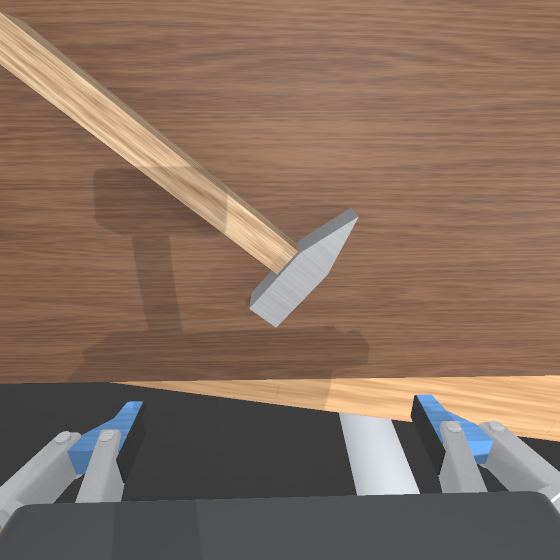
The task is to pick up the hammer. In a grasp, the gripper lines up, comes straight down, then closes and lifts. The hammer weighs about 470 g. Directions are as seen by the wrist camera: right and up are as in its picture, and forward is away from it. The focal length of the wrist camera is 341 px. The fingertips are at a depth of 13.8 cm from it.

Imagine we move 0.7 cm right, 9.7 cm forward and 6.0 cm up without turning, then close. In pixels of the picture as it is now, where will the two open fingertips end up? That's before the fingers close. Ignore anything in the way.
[211, 270] and [367, 266]

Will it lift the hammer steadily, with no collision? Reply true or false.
false
